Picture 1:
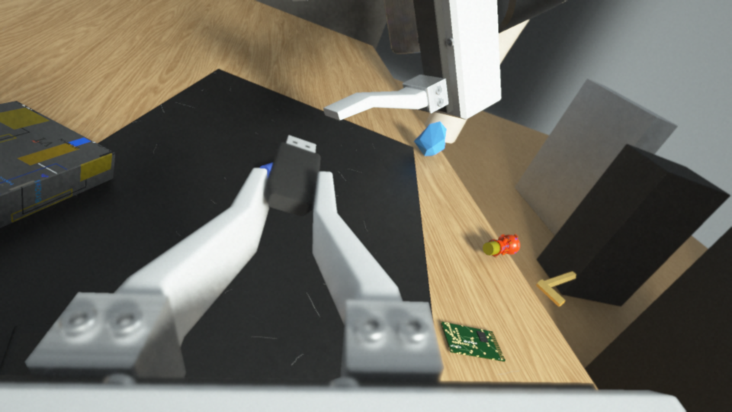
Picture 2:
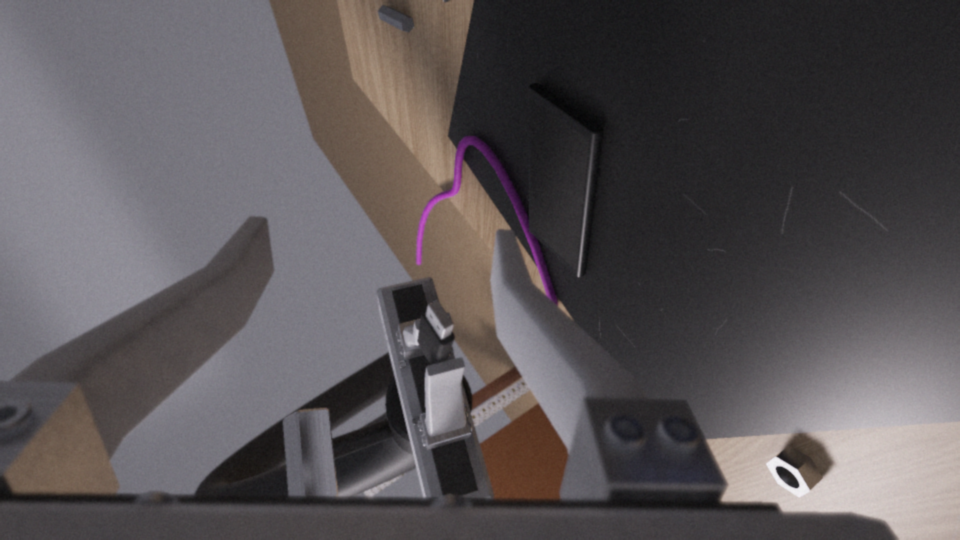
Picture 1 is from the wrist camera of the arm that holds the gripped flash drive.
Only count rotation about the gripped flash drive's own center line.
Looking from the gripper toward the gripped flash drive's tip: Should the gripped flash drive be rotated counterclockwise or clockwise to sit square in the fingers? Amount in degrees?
17° counterclockwise

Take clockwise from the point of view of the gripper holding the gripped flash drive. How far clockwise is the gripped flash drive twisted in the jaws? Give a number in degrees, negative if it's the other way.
17

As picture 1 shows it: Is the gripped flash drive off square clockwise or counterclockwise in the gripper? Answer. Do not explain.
clockwise

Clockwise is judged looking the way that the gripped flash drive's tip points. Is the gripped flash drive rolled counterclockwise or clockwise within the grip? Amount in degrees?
17° clockwise
